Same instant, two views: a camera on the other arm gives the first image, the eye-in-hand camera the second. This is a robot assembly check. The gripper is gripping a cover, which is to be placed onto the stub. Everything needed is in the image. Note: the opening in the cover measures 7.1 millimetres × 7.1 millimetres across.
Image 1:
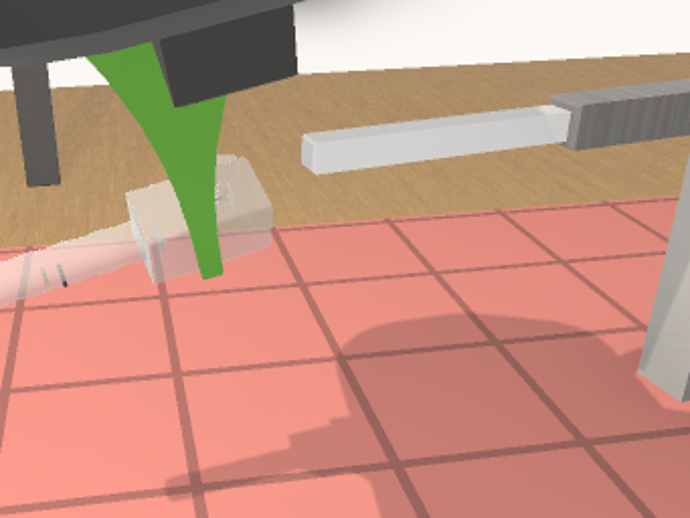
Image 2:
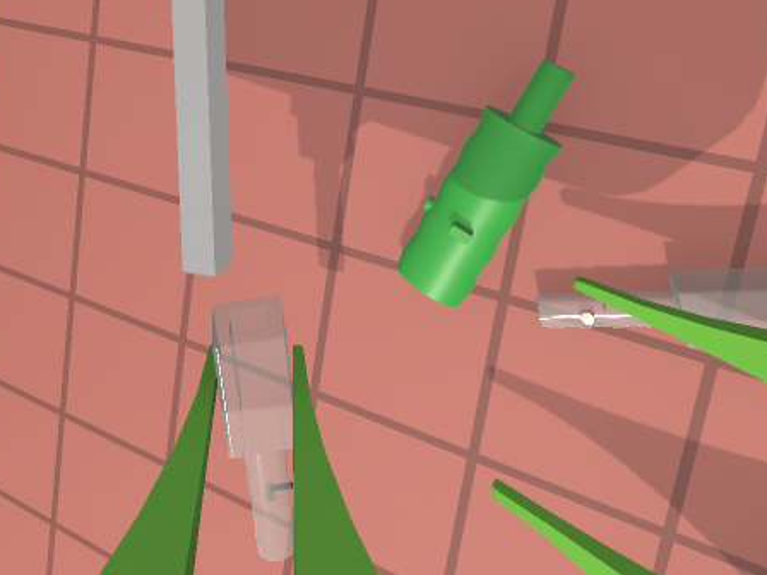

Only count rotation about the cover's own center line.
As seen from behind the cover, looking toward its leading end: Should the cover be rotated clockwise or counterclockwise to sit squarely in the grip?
counterclockwise
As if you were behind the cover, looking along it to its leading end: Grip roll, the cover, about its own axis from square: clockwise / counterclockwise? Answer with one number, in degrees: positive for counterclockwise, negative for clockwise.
-6
